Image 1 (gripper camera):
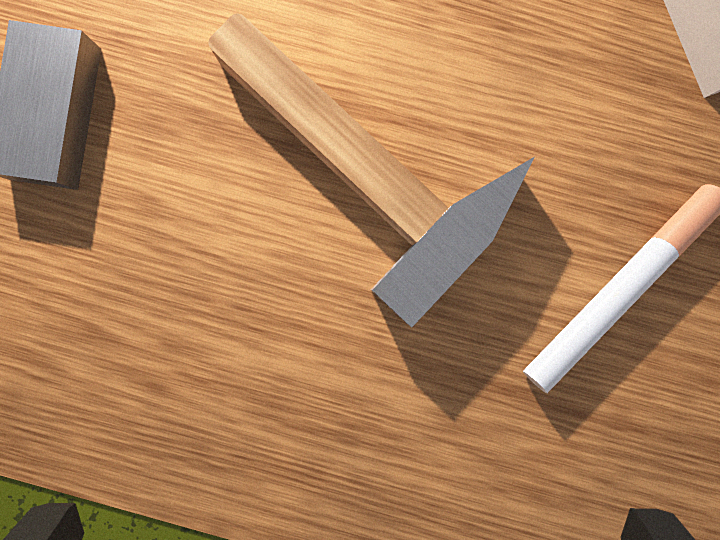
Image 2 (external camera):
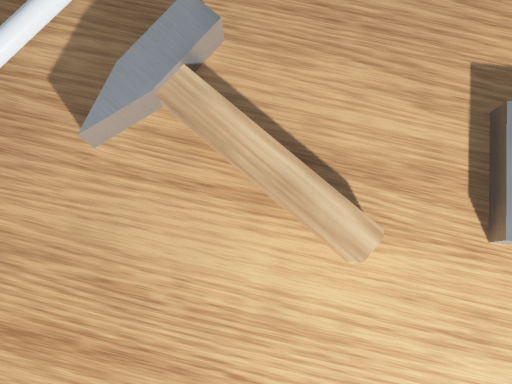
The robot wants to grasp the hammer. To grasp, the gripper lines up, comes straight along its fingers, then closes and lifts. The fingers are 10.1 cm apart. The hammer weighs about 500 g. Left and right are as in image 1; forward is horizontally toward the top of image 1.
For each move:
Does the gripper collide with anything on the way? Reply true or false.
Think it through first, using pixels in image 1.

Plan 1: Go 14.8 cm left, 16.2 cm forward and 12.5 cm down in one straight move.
Path of the gripper's tip: (353, 520) to (32, 26)
Height above the table: 17.1 cm to 4.7 cm
Nothing is in the way.
Answer: false
